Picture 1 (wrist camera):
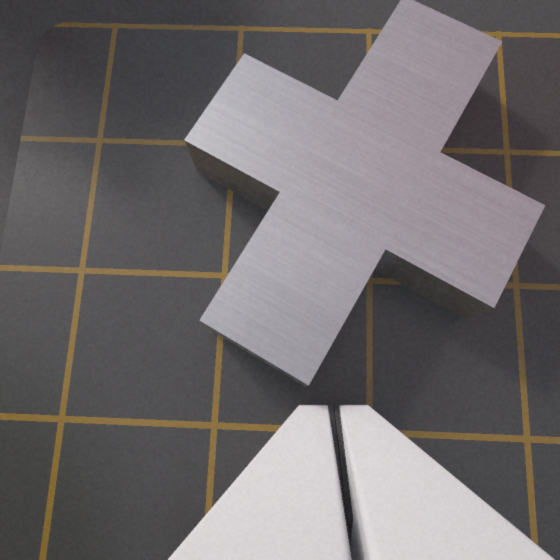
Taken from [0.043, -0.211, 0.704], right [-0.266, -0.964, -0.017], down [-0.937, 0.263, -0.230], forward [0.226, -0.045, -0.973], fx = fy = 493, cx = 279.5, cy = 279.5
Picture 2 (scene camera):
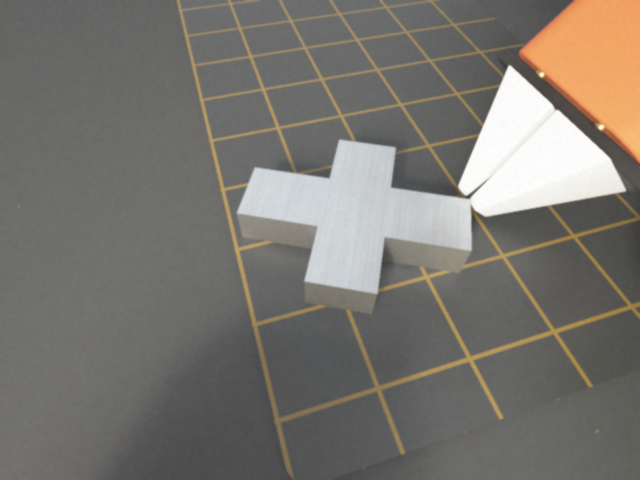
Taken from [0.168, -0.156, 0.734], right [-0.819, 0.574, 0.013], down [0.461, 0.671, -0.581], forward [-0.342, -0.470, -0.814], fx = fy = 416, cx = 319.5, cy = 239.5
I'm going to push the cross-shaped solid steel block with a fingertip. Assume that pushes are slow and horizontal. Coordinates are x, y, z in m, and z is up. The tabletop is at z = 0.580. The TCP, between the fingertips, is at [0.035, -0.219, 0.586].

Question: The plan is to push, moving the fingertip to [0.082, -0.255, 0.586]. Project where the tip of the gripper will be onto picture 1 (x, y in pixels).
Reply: [414, 196]

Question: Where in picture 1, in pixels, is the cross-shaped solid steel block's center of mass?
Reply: [355, 187]

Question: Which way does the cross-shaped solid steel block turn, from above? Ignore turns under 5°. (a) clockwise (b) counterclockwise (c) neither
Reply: b
